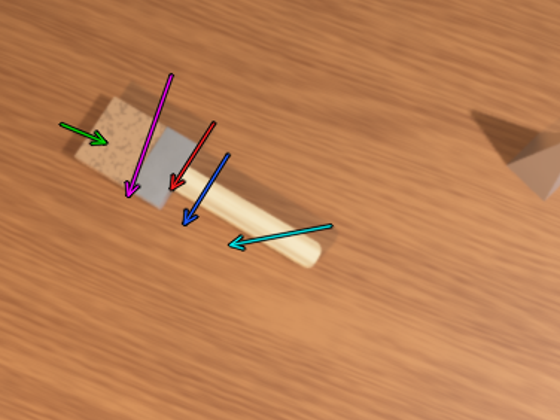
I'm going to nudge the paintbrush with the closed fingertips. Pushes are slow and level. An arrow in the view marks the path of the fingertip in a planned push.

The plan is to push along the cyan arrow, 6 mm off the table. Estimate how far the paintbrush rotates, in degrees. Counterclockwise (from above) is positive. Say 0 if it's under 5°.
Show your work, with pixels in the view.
The push goes from [330, 225] to [230, 245].
In the view, it goes mostly left.
The center of mass is at [179, 177].
The push's line passes below the center of mass.
Pushing left, below the center of mass, turns it clockwise.
Answer: -24
